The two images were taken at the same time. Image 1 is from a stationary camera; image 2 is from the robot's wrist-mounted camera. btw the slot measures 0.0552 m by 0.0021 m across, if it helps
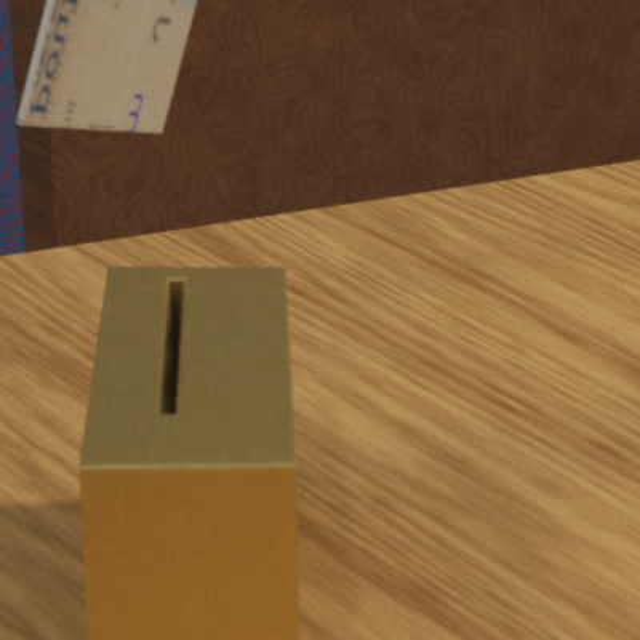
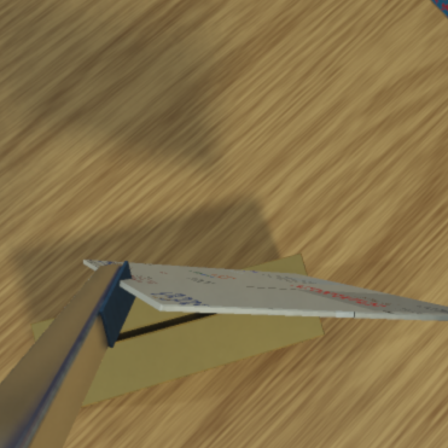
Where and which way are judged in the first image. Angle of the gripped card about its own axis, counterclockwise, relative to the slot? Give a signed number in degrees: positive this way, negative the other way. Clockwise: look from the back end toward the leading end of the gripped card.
-18
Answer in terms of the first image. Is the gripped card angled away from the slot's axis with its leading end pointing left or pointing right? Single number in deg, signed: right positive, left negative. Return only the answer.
-17
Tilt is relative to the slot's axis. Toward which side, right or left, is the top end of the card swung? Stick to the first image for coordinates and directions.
right
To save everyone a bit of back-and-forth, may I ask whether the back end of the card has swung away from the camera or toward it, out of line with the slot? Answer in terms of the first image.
Away
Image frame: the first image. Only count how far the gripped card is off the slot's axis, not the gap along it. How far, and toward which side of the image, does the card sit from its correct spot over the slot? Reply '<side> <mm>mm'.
left 9.0mm
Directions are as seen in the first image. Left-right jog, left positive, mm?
-9.0 mm
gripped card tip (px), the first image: (94, 129)
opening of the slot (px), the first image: (172, 340)
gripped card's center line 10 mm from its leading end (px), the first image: (113, 56)
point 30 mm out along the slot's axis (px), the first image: (164, 129)
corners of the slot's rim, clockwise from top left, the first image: (169, 278), (183, 278), (175, 411), (159, 411)
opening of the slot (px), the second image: (202, 314)
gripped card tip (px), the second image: (197, 268)
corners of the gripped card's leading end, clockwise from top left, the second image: (89, 259), (291, 273), (290, 276), (89, 263)
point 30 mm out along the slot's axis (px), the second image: (203, 303)
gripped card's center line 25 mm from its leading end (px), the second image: (226, 277)
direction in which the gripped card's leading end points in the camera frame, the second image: [-0.47, -0.07, 0.88]
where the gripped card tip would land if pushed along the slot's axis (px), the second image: (197, 283)
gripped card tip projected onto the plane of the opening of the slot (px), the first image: (105, 338)
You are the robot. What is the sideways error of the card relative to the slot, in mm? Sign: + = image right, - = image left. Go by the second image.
-1.9 mm
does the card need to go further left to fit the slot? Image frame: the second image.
no
